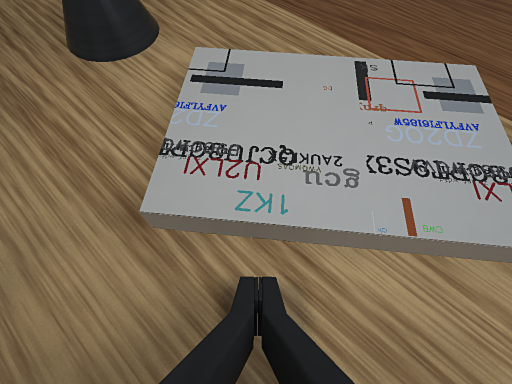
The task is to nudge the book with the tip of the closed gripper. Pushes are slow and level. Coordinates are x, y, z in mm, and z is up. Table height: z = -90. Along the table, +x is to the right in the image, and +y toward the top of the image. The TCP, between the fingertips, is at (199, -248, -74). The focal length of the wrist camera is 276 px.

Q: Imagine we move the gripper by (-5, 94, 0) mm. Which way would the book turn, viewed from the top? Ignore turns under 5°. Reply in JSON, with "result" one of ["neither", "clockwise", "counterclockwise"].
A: {"result": "clockwise"}

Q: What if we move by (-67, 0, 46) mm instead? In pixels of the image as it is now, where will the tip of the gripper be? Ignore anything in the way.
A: (7, 262)
